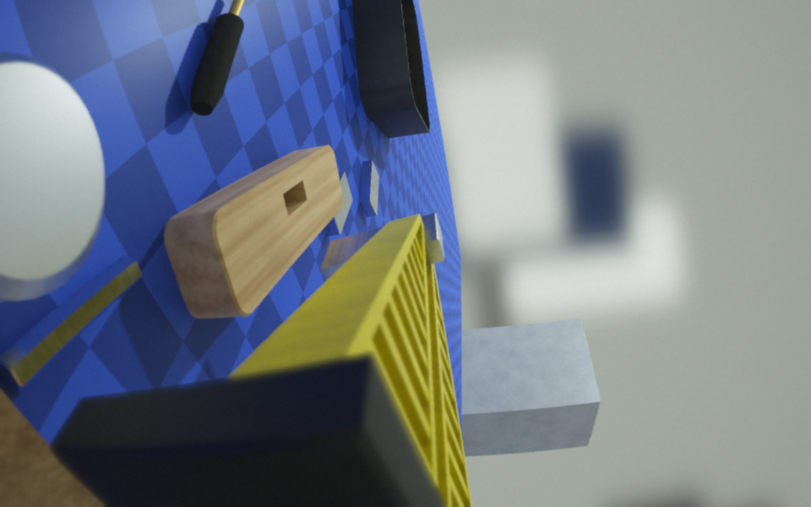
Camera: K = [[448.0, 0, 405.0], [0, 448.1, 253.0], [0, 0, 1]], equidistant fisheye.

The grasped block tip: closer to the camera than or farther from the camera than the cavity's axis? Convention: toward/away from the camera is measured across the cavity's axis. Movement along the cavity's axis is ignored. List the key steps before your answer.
Tip at (328, 264), cavity at (295, 197)
Gap along the axis ≈ 13.8 mm
Pushed straight in, it lands at (288, 268)
Its miss has a component of 15.4 px closer to the camera
Scale that way ≈ 1.23 px/mm
Offset = 15.4 / 1.23 = 12.5 mm
Answer: Closer

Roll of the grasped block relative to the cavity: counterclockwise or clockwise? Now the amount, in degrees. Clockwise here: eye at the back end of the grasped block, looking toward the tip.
Counterclockwise, 6°

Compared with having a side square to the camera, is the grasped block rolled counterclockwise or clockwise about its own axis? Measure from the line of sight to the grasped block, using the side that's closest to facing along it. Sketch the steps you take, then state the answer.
Across its tip, its midline runs from (324, 254) to (332, 273)
Square to the camera, that would run from (326, 253) to (331, 275)
So it's rolled about 26° counterclockwise
Answer: Counterclockwise

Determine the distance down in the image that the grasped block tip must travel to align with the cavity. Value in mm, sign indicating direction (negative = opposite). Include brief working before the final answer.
Tip at (328, 264), cavity at (295, 197)
Gap along the axis ≈ 13.8 mm
Pushed straight in, it lands at (288, 268)
Its miss has a component of 69.6 px down in the image
Scale that way ≈ 3.02 px/mm
Offset = 69.6 / 3.02 = 23.0 mm
Answer: -23.0

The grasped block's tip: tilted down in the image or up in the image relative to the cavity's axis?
Down

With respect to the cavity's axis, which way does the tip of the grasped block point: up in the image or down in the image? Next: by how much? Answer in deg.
Down, 9°
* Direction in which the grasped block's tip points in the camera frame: [-0.96, 0.24, 0.15]
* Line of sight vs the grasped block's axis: 71°
